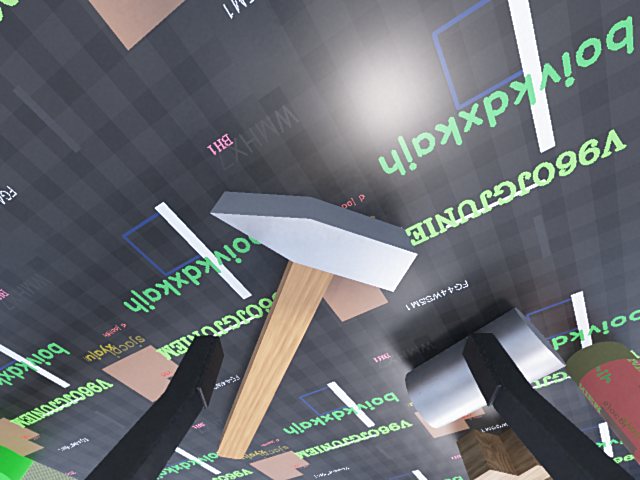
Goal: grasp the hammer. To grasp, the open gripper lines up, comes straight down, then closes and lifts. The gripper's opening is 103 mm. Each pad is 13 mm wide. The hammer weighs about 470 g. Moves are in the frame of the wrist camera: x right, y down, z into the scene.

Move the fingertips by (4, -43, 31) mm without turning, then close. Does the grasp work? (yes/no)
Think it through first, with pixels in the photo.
Open fingertips: (249, 243) and (444, 242)
Their height above the table: 14 mm
Way in: clear.
The fingers overlap it by 12 mm from their tips.
Width at the pads: 71 mm
Once gripped, the pads press on it about 15° from head-on.
Weight: about 470 g
Center of mass: (319, 261), 17 mm horizontally from the middle of where it's gripped
The pads can hold that.
Answer: yes

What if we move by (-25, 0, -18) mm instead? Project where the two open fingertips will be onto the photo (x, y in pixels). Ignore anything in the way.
(136, 362) and (419, 360)

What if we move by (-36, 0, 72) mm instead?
(203, 307) and (358, 305)
